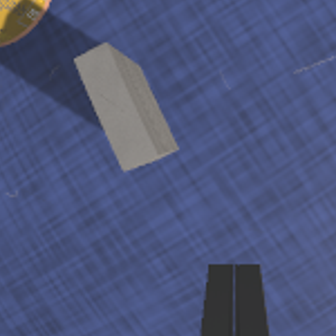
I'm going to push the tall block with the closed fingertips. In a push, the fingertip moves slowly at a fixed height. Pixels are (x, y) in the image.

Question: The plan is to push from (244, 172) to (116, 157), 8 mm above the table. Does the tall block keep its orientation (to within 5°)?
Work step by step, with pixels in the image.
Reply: In the image, it goes mostly left.
The center of mass is at (132, 110). Projected to the push's height, it's at (143, 112).
The push's line passes below the center of mass.
Pushing left, below the center of mass, turns it clockwise.
Answer: No.
